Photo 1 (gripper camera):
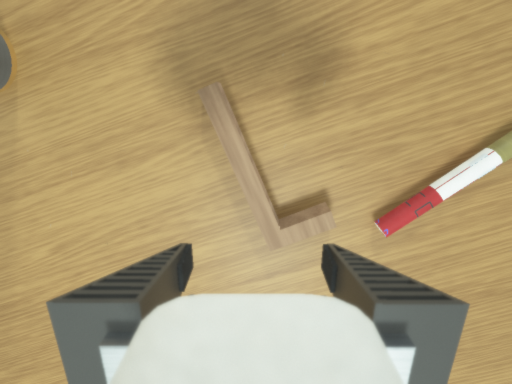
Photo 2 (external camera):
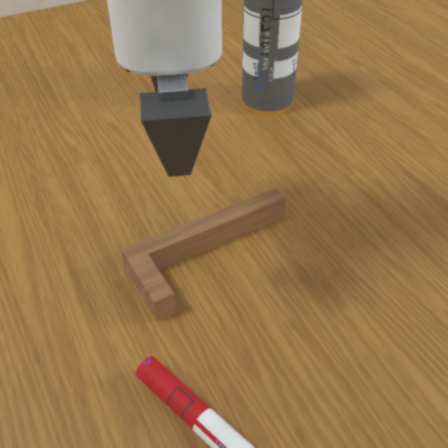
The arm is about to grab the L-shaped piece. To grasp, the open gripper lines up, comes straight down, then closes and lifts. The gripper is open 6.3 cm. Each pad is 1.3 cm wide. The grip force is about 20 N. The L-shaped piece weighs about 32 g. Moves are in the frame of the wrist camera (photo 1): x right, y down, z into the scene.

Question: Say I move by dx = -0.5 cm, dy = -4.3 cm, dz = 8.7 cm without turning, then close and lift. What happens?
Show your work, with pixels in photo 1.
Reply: Open fingertips: [210, 176] and [290, 176]
Their height above the table: 0.8 cm
Way in: clear.
The fingers overlap it by 1.3 cm from their tips.
Width at the pads: 2.0 cm
Once gripped, the pads press on it head-on.
Weight: about 32 g
Center of mass: [261, 184], 1.0 cm horizontally from the middle of where it's gripped
The pads can hold that.
Answer: It's held firmly, and lifts cleanly.

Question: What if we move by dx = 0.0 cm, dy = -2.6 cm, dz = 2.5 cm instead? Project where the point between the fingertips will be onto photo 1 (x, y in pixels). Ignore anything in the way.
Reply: [257, 201]

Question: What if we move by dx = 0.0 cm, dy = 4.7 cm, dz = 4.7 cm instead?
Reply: [256, 310]

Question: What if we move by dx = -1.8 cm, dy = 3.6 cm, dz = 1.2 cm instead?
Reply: [223, 318]
